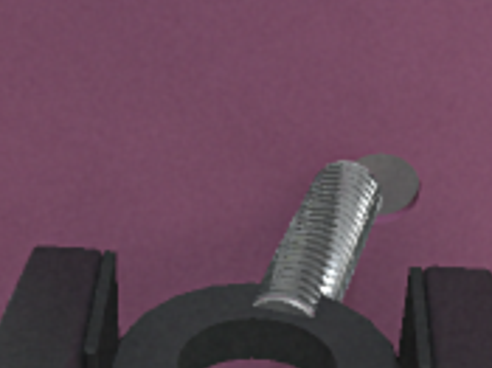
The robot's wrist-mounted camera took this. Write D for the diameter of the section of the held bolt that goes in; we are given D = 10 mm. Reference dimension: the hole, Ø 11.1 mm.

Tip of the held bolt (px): (348,191)
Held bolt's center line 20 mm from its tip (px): (310,271)
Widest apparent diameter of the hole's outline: 82 px
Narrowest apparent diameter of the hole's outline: 69 px
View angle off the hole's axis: 32 deg
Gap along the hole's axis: 2 mm
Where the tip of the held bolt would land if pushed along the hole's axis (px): (347,182)

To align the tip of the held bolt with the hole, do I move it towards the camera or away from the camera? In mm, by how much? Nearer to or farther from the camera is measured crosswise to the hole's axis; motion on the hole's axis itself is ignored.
1 mm away

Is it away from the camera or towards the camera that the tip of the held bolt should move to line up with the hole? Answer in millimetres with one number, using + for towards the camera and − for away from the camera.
-1

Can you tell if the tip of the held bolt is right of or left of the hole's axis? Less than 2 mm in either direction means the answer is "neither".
Left

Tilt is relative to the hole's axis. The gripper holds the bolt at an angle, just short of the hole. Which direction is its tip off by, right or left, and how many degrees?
Right, 14 degrees

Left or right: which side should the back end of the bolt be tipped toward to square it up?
Right

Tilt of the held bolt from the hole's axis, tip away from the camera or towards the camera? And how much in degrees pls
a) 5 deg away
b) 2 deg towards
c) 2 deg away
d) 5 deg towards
c

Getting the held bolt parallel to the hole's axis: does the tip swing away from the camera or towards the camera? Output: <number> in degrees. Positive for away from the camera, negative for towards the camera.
-2
